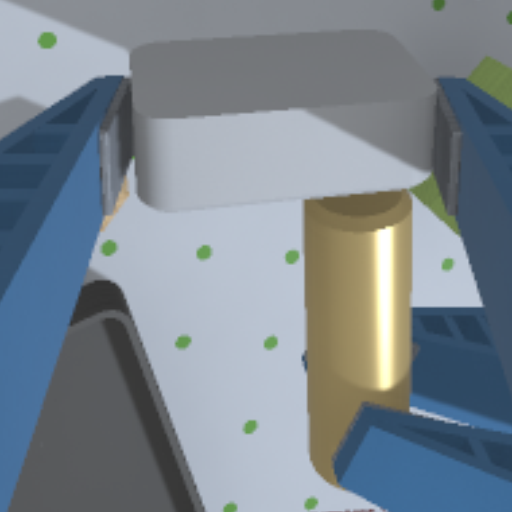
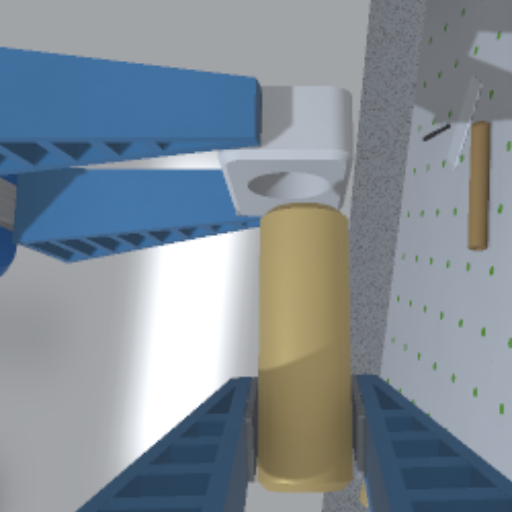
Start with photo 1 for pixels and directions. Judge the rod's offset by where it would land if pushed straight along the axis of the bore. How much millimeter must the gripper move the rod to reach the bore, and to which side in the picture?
11.2 mm to the left
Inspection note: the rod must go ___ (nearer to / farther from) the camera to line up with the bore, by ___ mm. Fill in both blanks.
Nearer to, 6.9 mm
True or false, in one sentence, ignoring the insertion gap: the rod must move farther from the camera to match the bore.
False, it must not move farther from the camera.
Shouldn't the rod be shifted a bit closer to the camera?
Yes
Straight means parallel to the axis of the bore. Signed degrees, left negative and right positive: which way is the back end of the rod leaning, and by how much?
+2°
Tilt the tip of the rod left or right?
Right
